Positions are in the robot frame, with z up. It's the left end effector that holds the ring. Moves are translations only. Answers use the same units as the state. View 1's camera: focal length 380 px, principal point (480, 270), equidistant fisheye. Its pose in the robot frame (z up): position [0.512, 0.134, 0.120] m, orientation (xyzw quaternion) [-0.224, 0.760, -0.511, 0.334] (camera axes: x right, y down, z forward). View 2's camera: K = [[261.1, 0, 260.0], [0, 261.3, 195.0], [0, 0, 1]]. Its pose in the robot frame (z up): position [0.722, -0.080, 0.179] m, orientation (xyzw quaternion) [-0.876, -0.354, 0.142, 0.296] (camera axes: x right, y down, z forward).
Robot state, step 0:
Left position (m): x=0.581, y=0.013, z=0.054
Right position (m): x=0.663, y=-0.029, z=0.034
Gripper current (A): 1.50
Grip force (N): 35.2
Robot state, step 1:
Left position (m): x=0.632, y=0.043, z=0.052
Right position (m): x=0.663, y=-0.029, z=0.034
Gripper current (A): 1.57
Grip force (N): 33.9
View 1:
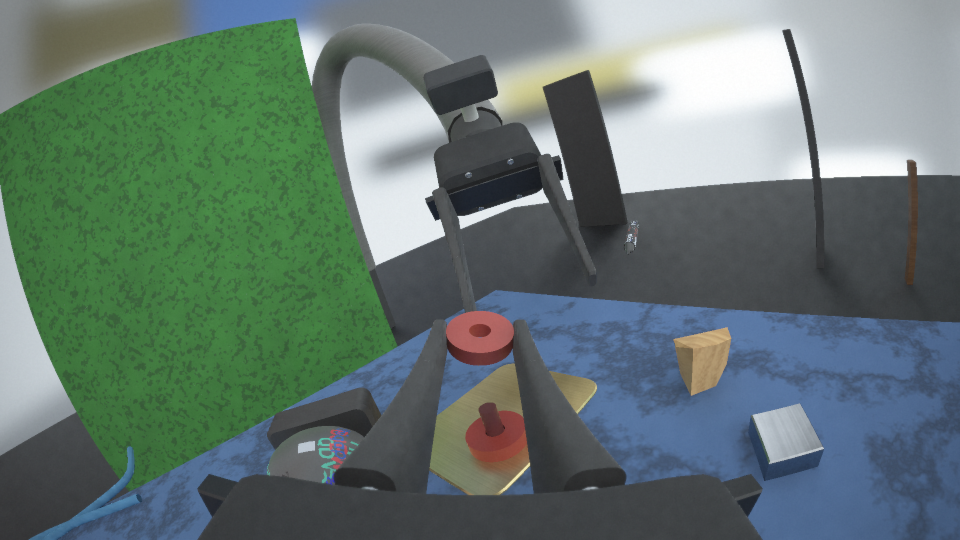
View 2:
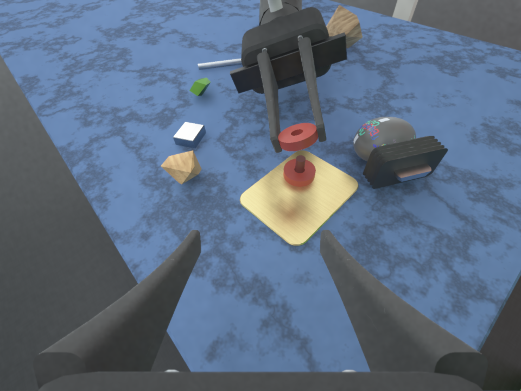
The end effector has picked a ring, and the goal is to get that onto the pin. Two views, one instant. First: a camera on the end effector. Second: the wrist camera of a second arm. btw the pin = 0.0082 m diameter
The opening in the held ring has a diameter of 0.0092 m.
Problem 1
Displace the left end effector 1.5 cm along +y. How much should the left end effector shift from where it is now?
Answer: x=0.000, y=0.015, z=0.000
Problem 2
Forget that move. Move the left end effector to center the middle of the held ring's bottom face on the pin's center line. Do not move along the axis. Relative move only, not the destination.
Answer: x=-0.004, y=0.010, z=0.000
